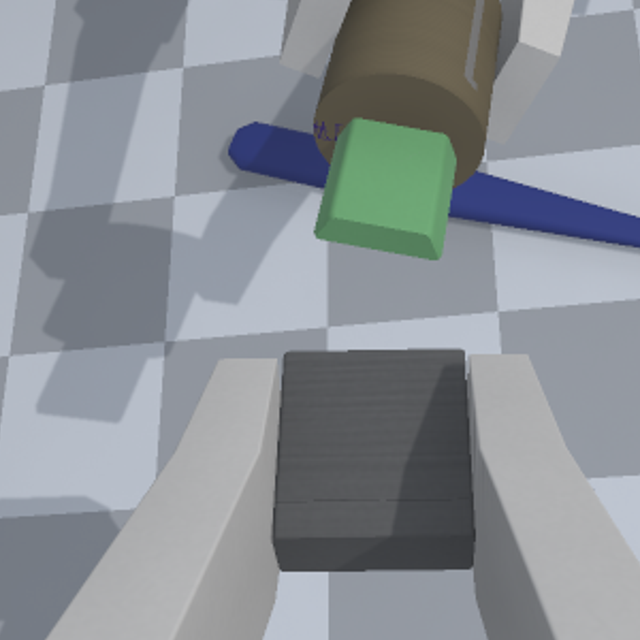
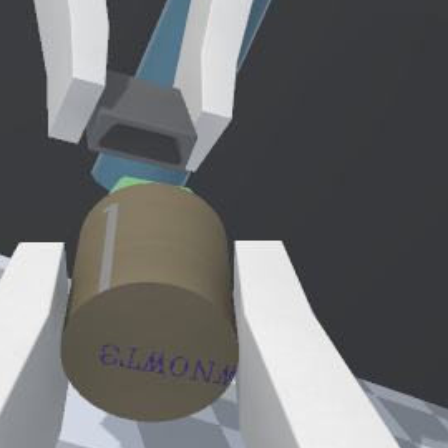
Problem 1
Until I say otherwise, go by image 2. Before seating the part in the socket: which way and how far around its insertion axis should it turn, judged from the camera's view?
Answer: clockwise 7°
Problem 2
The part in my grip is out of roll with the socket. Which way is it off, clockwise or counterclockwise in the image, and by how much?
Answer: Counterclockwise, by 7°.
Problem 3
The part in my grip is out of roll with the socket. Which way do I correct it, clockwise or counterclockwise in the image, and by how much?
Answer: Clockwise, by 7°.
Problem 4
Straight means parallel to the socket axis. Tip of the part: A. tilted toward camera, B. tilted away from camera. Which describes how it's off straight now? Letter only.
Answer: B
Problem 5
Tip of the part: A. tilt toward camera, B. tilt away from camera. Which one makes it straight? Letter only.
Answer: A
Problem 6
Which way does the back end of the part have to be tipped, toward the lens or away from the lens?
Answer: Away from the lens
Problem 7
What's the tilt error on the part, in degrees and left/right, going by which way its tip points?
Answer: 8° right
